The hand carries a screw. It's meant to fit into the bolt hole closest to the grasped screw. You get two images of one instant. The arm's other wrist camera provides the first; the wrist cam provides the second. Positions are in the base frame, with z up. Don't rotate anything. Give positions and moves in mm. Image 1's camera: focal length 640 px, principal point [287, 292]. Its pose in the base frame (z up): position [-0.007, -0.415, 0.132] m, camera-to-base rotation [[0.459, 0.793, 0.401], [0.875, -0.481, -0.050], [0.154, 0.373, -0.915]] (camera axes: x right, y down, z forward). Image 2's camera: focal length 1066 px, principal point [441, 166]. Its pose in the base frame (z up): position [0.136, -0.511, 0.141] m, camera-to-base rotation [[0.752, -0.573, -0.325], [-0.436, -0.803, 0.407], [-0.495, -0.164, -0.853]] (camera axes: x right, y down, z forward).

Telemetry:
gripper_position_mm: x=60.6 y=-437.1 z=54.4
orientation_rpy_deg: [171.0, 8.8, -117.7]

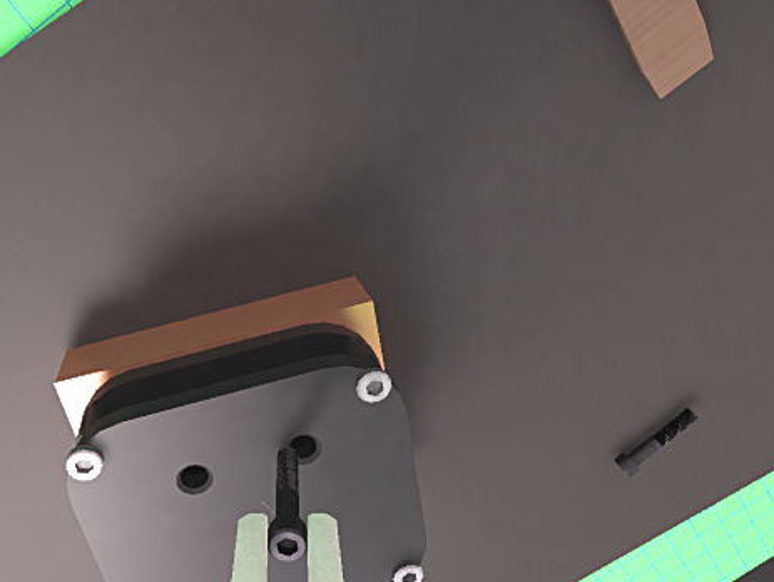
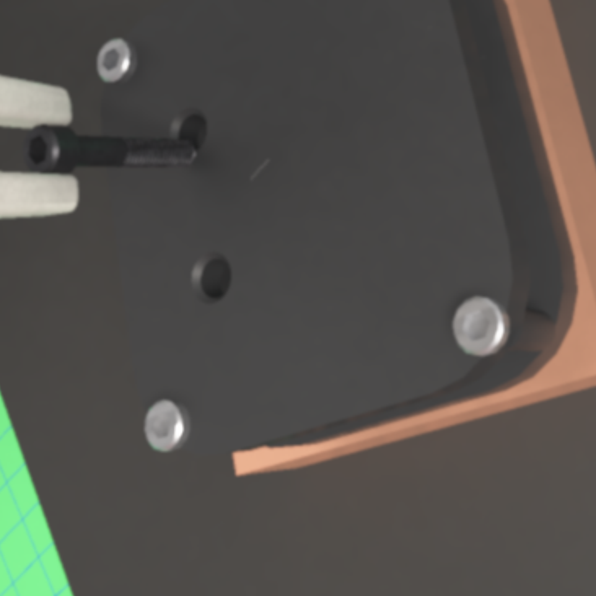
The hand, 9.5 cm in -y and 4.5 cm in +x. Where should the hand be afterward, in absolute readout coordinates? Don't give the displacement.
x=105.6 y=-532.1 z=54.4
